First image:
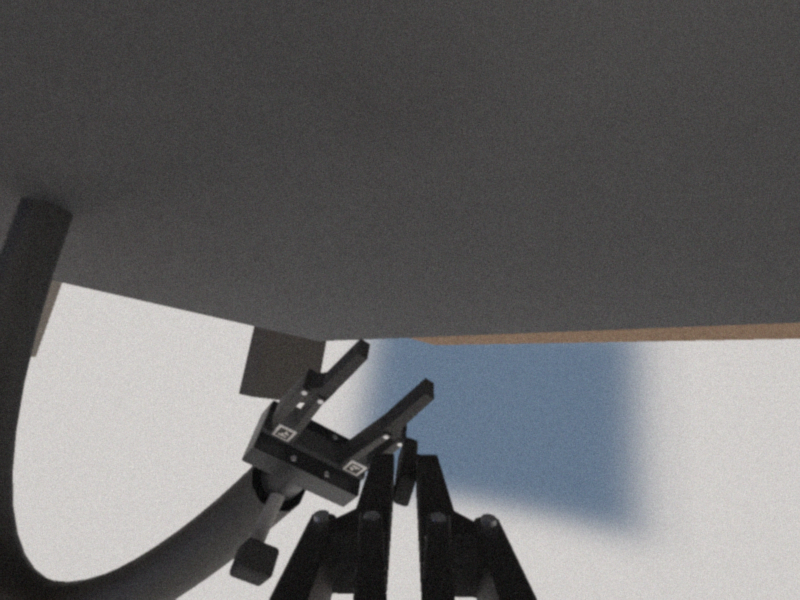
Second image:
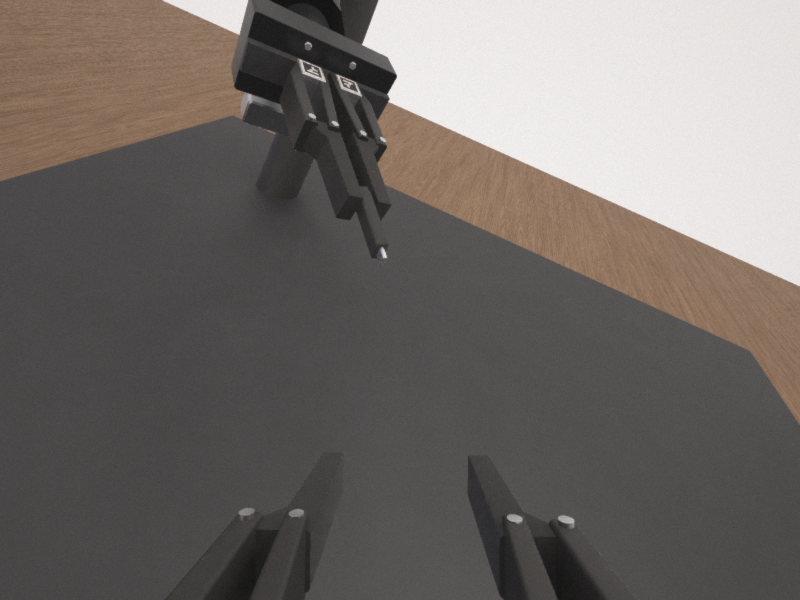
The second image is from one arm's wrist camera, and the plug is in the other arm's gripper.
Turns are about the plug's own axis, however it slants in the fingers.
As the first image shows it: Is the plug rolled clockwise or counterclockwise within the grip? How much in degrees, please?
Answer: 16° clockwise
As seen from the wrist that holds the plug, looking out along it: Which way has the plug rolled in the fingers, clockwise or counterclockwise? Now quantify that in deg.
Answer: 16° clockwise
